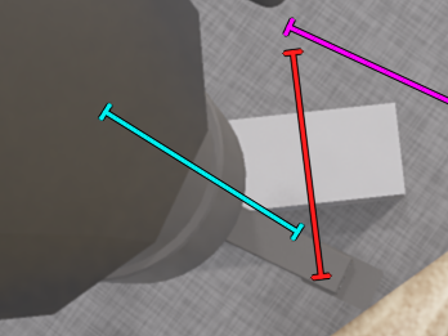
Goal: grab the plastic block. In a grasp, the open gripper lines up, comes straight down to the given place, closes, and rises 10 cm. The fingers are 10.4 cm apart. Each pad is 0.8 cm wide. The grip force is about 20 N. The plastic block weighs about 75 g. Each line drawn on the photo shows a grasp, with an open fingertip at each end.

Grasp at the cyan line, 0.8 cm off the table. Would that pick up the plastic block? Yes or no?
No
